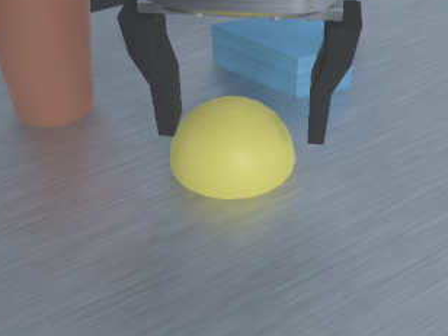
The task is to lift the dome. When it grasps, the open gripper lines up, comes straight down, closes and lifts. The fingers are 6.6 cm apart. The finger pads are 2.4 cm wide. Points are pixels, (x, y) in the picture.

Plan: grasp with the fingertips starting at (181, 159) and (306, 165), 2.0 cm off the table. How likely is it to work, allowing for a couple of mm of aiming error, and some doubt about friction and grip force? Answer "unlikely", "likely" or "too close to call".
unlikely
